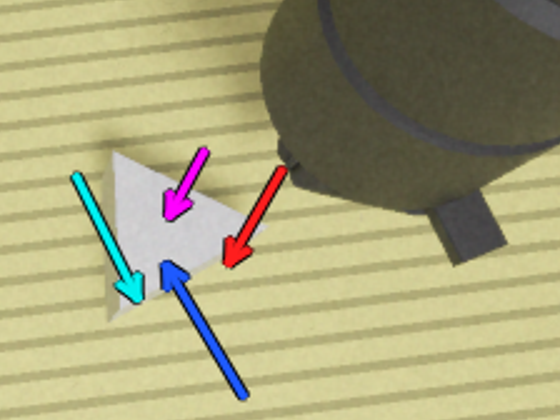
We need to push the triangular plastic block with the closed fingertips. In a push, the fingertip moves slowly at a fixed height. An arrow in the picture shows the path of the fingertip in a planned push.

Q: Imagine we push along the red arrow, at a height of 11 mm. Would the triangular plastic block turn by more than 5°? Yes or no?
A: Yes
